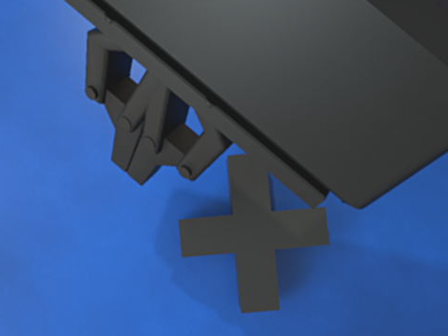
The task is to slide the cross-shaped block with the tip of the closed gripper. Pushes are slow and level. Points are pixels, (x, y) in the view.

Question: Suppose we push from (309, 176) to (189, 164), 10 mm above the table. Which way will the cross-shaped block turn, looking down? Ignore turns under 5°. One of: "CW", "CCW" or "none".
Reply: CCW
